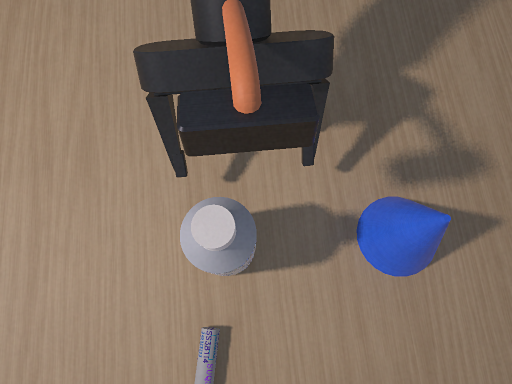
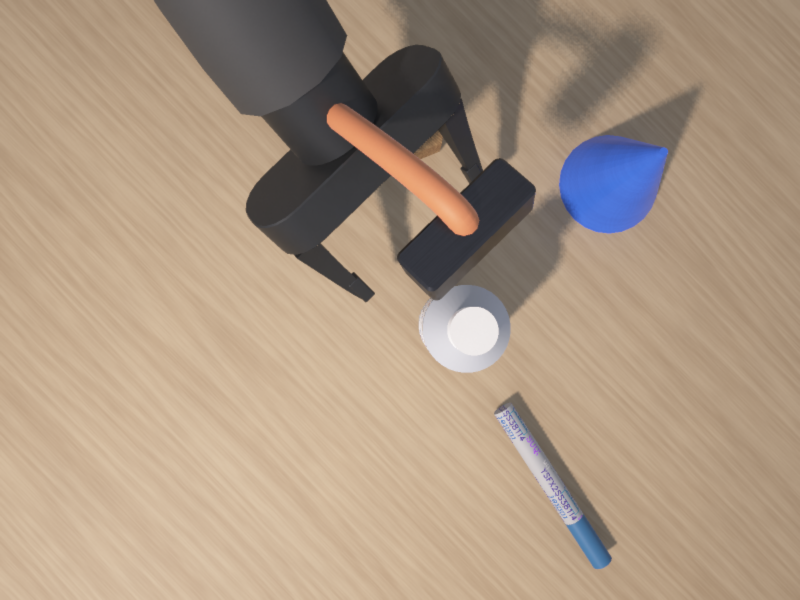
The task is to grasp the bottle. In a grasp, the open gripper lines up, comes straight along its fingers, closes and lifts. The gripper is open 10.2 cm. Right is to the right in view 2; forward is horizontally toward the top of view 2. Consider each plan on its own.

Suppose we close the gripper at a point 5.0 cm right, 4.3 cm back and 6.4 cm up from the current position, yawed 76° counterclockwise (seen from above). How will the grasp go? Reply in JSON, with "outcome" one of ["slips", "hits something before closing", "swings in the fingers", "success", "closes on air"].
{"outcome": "slips"}

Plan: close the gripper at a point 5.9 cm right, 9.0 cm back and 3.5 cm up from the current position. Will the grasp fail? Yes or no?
No

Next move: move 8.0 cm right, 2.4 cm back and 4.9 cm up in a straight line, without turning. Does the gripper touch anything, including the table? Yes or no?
Yes

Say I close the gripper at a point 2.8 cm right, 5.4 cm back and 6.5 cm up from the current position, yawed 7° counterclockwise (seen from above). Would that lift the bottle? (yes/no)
yes

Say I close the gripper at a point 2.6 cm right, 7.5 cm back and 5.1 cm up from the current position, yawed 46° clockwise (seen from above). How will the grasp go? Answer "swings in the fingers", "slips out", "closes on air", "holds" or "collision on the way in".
holds

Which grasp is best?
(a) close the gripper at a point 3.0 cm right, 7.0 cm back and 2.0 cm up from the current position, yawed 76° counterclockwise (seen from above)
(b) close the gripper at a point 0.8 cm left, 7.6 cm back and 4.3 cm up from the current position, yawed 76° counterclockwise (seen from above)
(a)

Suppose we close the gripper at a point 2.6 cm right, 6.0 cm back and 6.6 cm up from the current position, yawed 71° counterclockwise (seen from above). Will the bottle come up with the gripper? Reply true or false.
true

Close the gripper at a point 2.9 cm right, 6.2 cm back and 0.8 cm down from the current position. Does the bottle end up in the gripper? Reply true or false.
true

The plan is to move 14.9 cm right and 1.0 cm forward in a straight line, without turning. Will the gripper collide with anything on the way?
Yes

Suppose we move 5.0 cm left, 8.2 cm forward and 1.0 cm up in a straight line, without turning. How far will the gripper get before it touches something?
All the way
